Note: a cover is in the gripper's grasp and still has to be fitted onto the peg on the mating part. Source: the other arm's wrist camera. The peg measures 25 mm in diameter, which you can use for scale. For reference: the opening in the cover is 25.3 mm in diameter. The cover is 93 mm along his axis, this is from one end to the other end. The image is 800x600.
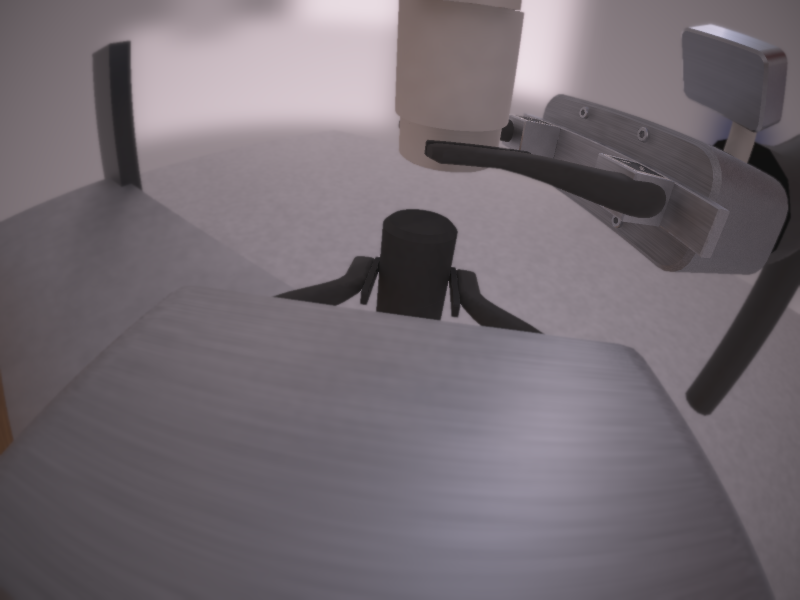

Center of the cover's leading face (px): (447, 152)
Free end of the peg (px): (421, 220)
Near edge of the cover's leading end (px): (446, 172)
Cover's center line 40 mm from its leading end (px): (460, 22)
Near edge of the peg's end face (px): (418, 233)
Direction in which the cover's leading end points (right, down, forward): [-0.04, 0.71, 0.70]
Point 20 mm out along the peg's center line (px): (429, 162)
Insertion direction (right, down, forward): [-0.10, 0.81, 0.57]
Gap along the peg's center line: 2.4 cm
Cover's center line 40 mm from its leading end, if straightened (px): (465, 24)
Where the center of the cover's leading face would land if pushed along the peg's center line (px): (437, 222)

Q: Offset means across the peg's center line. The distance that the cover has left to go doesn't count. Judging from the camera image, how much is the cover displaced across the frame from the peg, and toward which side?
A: 5 mm toward the right

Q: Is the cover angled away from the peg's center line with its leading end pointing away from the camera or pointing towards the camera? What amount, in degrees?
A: Away, 9.7°

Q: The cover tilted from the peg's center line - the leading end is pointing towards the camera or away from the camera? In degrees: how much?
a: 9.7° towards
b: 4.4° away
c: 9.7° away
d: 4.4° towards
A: c

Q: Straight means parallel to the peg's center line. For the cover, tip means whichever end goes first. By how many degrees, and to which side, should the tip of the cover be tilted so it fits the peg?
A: 2.3° to the left
